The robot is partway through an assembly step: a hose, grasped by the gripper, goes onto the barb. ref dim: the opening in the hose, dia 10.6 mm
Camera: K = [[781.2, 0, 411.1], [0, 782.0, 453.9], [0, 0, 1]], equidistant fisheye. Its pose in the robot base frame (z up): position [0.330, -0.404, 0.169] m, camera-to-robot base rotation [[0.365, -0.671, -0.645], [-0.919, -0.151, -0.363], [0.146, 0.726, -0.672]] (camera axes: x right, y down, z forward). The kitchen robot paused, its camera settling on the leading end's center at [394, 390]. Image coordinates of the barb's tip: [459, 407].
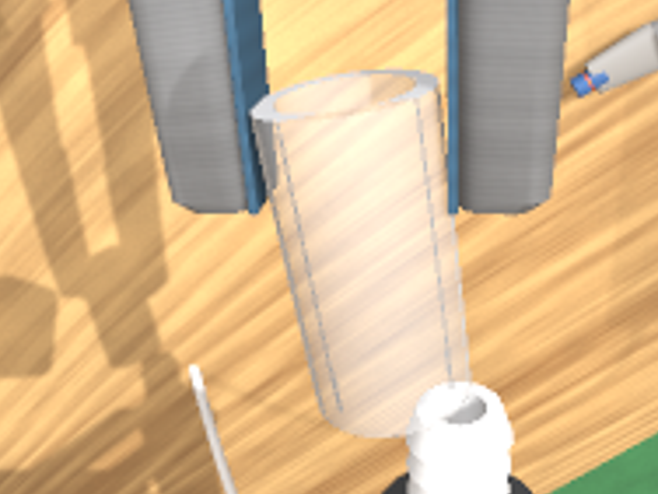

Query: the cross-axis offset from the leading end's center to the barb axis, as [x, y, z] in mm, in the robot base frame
[2.3, -5.4, 0.7]
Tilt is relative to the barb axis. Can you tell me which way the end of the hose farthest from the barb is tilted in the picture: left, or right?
Left
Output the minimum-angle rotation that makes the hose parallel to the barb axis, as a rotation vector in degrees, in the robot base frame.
[0, -2, -5]
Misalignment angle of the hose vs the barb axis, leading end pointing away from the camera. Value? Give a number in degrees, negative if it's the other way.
-1
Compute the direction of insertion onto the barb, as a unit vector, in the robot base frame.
[-0.92, -0.38, 0.11]
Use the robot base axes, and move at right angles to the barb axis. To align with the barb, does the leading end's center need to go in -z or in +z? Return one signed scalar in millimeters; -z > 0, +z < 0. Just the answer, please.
-0.7
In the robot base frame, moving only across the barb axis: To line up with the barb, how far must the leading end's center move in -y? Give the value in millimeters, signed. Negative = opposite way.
+5.4
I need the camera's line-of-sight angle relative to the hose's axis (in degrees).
55
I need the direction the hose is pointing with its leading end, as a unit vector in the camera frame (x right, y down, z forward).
[0.12, 0.75, 0.65]
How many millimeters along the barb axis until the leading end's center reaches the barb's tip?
2.1 mm
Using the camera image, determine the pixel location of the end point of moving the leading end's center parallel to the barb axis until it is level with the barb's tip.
[395, 409]
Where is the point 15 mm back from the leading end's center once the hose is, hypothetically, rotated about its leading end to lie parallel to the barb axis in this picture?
[386, 239]
